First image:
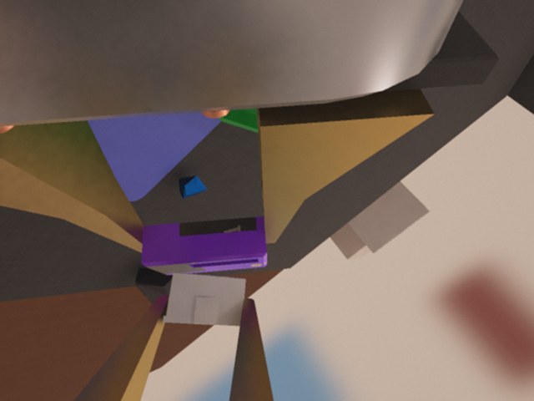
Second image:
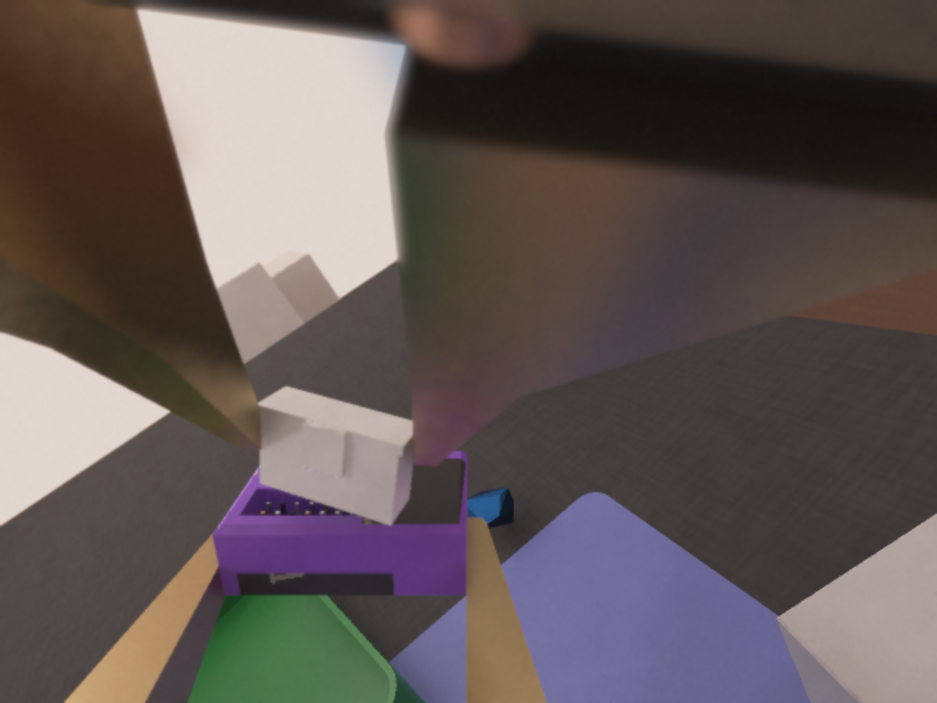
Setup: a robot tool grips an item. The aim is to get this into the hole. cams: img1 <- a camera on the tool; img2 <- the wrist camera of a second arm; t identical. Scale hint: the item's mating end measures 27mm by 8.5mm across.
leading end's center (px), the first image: [209, 276]
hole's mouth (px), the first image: [224, 263]
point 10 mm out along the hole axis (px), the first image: [225, 288]
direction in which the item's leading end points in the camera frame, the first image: [0.06, -0.93, 0.36]
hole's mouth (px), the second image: [316, 501]
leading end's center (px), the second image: [335, 492]
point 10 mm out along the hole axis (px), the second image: [311, 458]
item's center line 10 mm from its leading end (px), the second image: [338, 447]
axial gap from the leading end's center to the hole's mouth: 5.3 mm
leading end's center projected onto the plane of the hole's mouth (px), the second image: [337, 515]
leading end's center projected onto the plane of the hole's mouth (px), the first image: [209, 262]
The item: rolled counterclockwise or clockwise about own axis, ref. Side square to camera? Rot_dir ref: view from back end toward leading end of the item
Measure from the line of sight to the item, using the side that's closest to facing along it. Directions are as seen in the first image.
clockwise
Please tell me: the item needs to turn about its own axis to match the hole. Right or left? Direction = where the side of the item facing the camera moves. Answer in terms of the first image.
left
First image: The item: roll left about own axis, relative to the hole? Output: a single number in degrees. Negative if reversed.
-16
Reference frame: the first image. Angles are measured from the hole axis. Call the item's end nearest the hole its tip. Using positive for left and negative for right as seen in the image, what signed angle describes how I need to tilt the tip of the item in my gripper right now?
8°
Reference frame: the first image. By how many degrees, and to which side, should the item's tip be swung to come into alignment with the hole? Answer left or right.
8 degrees, left
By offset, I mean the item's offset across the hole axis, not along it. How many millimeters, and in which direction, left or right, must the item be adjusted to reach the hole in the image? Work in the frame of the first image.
6.1 mm, right
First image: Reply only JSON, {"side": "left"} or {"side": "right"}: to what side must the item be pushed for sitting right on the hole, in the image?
{"side": "right"}
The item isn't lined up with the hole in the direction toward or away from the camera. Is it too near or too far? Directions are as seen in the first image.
Too near
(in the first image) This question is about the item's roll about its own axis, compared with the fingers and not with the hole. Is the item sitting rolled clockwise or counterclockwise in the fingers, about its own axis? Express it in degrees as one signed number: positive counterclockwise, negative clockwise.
-17
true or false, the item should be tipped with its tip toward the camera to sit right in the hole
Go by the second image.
true
